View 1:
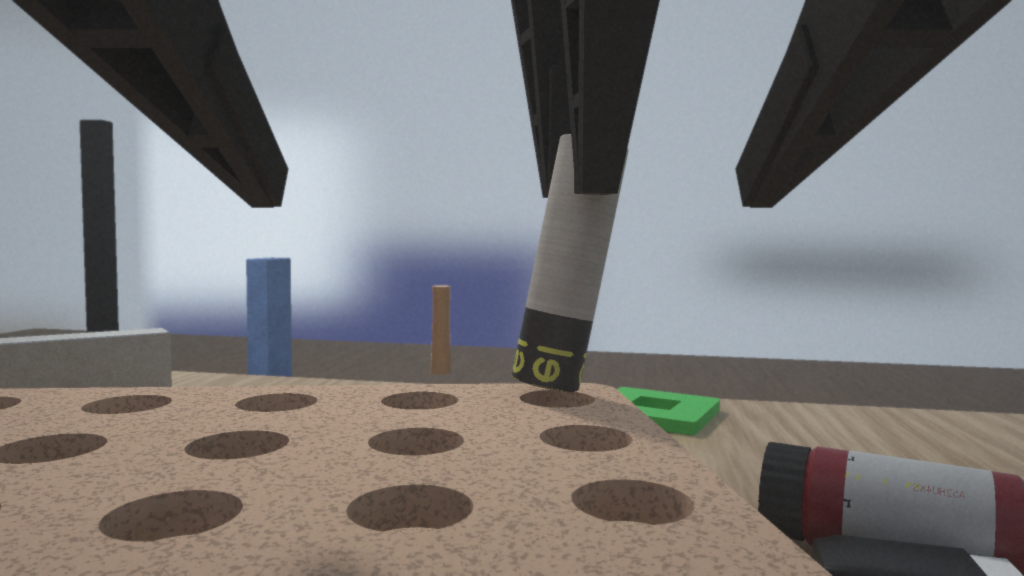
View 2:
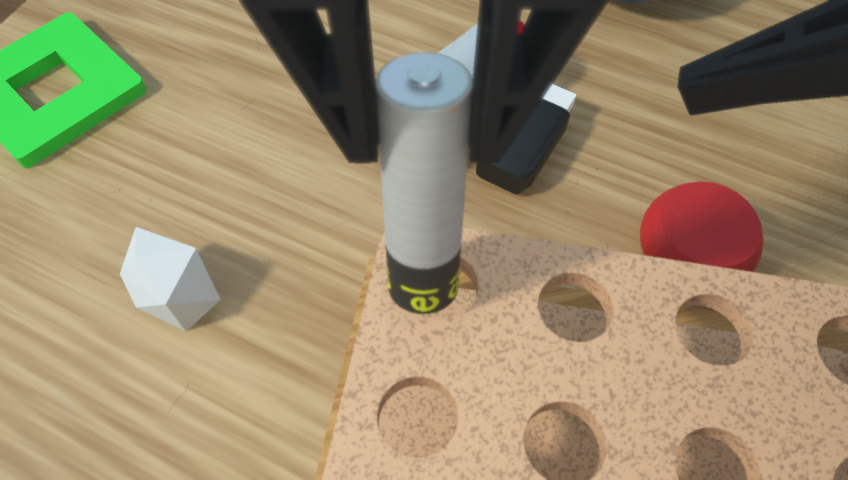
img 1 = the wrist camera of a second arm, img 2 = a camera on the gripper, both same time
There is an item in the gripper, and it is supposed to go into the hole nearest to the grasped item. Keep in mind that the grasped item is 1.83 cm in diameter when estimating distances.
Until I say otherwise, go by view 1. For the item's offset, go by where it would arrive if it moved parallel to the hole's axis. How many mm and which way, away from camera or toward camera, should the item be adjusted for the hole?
4.0 mm toward the camera.
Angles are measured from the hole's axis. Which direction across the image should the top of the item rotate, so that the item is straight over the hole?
Left
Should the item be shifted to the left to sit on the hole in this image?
No
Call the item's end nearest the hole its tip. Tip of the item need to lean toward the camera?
No
